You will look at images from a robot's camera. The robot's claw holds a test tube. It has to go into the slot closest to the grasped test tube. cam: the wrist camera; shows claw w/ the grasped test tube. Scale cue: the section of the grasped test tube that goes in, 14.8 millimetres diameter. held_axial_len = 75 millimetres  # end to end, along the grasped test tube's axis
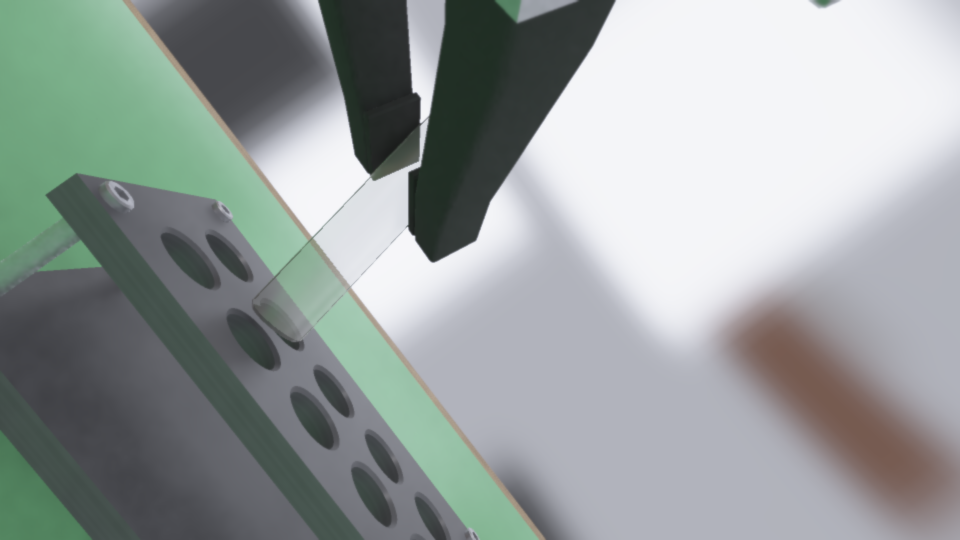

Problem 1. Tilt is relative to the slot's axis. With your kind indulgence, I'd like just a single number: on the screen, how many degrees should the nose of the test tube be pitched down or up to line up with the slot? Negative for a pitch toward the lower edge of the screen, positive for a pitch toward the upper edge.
+11°
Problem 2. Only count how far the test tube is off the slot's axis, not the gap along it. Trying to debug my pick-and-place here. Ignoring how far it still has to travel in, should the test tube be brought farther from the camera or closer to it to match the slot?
Closer
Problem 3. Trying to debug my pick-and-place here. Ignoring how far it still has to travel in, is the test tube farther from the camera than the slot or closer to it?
Farther
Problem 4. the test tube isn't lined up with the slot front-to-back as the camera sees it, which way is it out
back, away from the camera
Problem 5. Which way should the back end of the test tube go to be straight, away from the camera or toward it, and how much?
Toward the camera, 5 degrees.
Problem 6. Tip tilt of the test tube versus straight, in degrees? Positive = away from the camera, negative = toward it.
-5°
